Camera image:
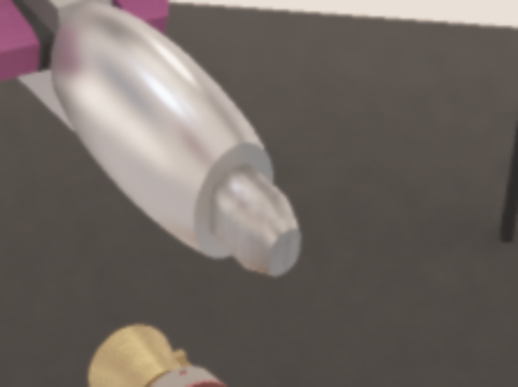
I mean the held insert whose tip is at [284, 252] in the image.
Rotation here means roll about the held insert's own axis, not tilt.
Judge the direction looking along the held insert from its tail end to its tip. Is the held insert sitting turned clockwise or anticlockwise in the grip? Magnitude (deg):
9° clockwise
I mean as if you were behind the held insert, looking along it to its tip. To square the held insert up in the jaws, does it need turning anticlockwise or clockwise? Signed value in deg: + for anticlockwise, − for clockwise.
+9
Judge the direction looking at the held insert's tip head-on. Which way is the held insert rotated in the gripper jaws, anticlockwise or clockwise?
Anticlockwise
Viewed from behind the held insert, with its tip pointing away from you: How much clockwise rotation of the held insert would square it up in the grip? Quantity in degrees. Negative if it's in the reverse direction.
-9
